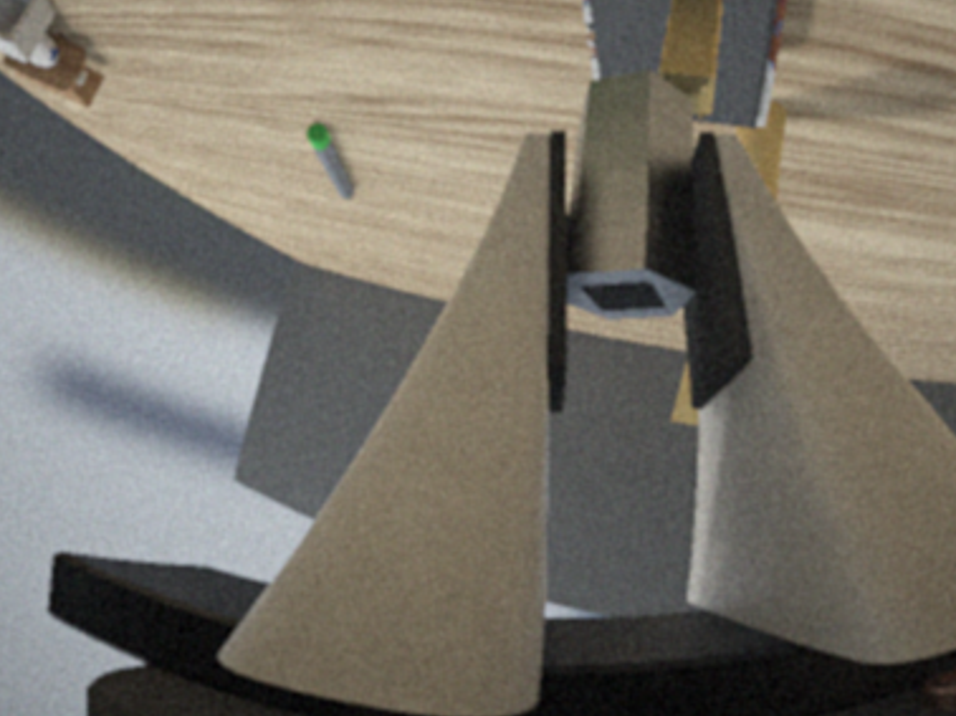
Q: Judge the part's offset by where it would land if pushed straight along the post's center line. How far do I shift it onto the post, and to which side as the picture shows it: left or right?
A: 5.4 mm to the right

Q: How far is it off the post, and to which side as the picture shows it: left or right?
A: 5.4 mm to the left

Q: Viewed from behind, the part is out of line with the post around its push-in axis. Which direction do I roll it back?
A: Clockwise

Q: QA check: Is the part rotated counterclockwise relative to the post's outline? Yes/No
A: Yes

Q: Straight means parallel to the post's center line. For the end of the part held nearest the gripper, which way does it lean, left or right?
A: right

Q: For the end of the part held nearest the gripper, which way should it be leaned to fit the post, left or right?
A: left

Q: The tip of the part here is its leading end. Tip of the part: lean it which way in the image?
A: Right
